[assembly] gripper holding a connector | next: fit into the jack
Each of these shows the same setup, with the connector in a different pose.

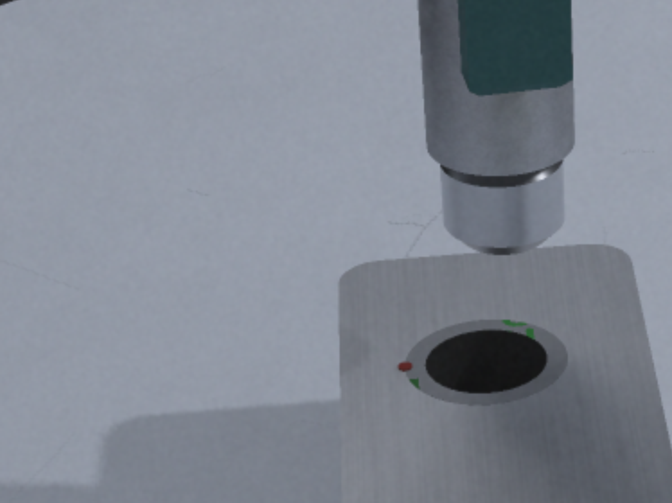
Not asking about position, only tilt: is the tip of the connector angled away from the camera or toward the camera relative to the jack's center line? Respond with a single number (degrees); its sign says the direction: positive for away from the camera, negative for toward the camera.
0
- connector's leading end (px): [504, 234]
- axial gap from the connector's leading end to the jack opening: 18.5 mm

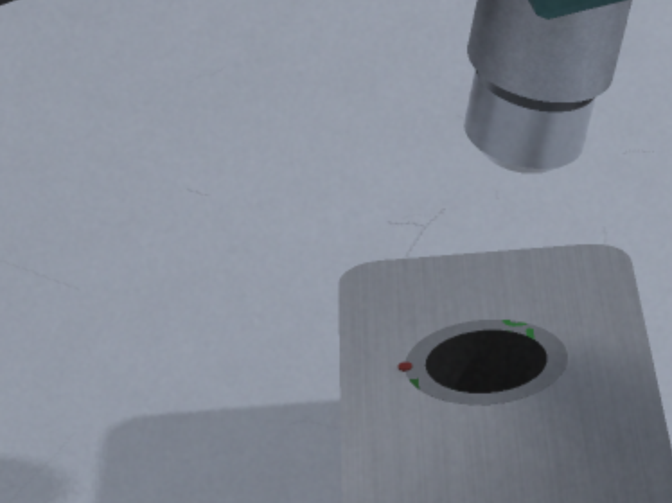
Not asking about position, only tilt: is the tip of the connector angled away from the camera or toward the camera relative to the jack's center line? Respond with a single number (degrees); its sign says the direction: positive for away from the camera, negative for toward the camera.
6
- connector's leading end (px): [520, 149]
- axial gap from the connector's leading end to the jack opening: 28.0 mm

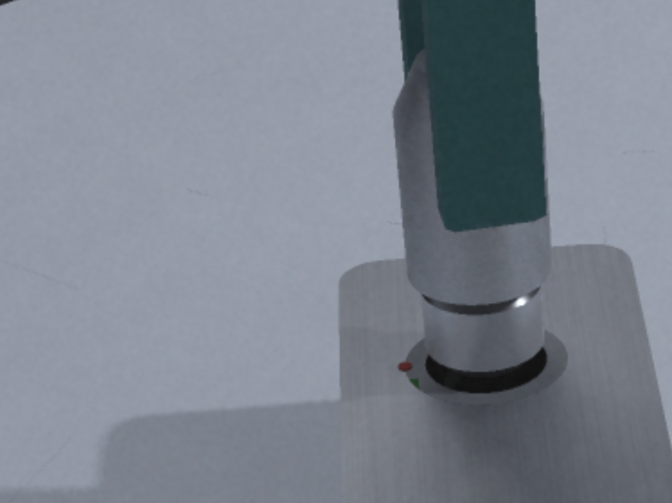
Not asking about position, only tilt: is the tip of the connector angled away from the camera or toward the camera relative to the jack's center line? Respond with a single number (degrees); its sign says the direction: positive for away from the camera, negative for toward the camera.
0
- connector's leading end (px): [485, 355]
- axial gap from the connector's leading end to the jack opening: 0.9 mm

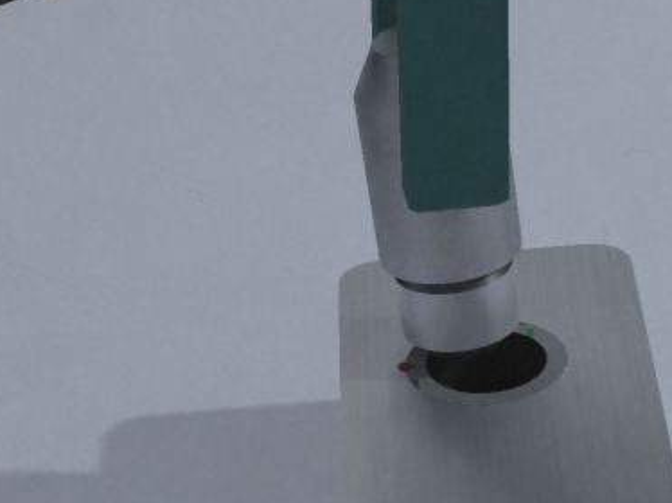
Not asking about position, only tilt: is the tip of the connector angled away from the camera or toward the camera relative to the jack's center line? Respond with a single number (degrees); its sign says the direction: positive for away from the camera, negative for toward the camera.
-2
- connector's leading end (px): [463, 338]
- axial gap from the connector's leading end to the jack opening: 1.6 mm

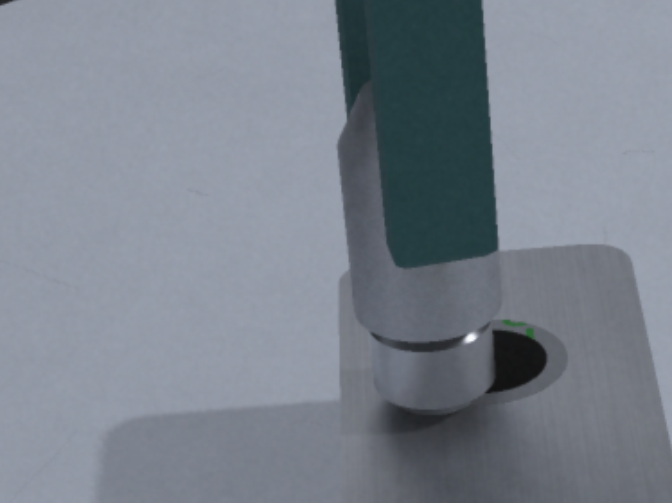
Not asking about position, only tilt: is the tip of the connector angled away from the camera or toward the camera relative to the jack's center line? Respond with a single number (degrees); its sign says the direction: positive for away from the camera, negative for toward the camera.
0
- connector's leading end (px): [435, 392]
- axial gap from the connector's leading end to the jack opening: 1.1 mm

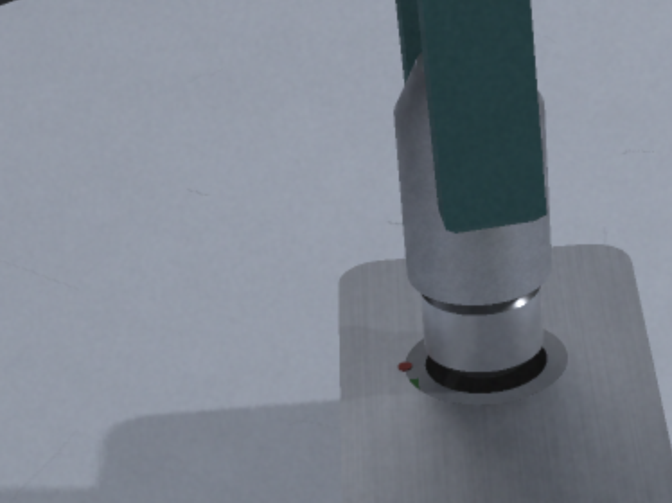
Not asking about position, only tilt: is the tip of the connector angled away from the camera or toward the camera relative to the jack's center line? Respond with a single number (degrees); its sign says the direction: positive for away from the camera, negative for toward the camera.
0
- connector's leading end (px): [485, 356]
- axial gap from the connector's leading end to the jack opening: 0.8 mm

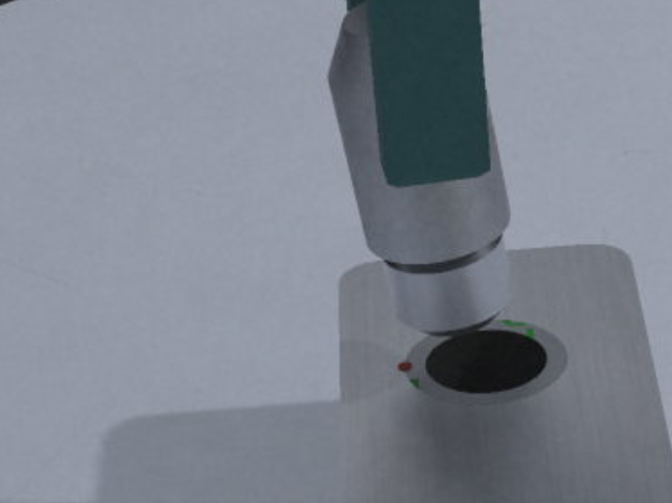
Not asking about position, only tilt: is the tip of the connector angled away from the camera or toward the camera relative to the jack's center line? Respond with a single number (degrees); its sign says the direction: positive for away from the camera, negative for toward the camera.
0
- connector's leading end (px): [457, 314]
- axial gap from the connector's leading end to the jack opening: 8.8 mm

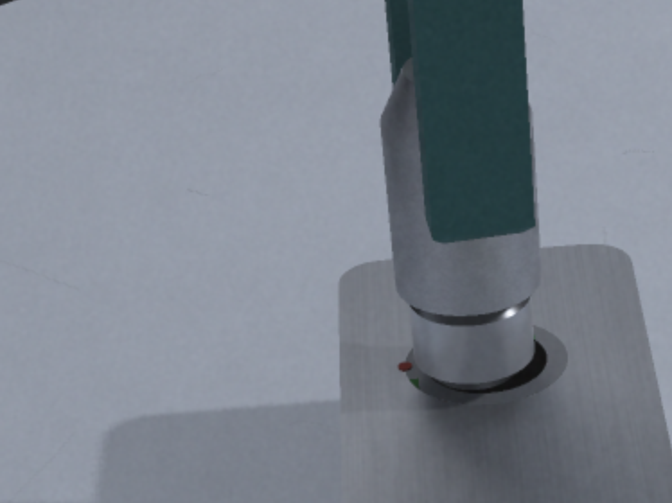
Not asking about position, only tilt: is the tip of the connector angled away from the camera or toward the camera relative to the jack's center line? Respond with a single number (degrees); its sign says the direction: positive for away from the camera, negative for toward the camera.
-1
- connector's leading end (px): [475, 368]
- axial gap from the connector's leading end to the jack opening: 1.3 mm
